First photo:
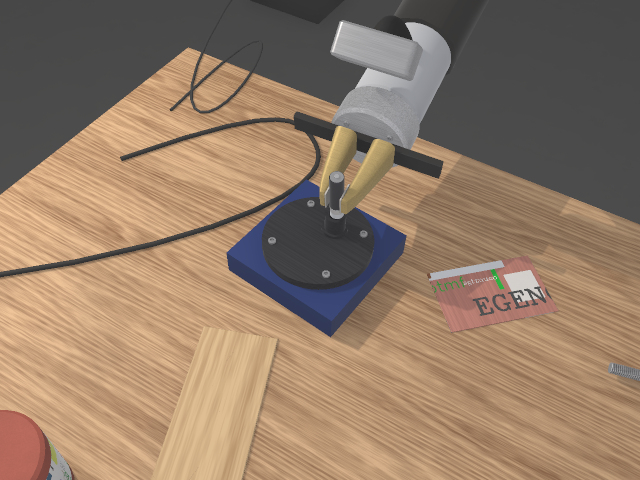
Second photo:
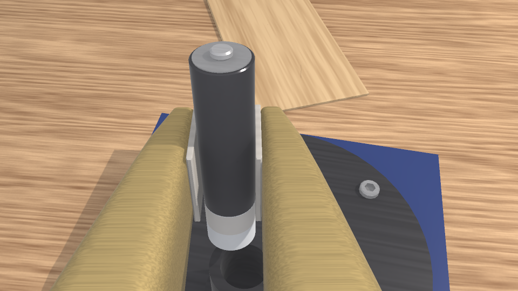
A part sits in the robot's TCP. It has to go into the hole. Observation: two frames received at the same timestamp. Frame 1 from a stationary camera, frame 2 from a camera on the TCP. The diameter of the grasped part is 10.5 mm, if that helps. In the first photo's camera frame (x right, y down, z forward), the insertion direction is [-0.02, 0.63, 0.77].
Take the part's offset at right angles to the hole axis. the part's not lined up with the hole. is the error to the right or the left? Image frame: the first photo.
to the right
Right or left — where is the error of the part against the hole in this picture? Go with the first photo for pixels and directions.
Right
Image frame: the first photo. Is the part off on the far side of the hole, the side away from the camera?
No
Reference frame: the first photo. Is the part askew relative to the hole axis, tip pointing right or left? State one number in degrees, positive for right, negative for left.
2
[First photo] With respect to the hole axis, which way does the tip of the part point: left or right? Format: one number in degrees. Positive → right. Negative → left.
2
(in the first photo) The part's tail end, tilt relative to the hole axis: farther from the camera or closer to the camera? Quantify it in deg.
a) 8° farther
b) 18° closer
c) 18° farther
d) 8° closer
d
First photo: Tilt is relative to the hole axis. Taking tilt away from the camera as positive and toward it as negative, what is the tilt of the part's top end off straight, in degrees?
-8°
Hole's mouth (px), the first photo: (335, 214)
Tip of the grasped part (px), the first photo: (337, 213)
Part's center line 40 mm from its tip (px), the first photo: (336, 180)
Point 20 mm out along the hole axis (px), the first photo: (336, 195)
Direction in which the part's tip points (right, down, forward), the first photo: [0.03, 0.52, 0.85]
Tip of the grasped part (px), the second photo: (231, 231)
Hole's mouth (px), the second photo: (244, 265)
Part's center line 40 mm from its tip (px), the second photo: (222, 77)
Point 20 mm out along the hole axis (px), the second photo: (244, 218)
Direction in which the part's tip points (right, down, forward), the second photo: [0.01, 0.75, 0.66]
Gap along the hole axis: 7.1 mm
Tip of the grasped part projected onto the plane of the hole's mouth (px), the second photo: (232, 247)
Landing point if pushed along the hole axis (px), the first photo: (336, 219)
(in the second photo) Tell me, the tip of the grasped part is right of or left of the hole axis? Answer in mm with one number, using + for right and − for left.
-2.6
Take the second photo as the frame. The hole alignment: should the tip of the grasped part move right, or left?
Right
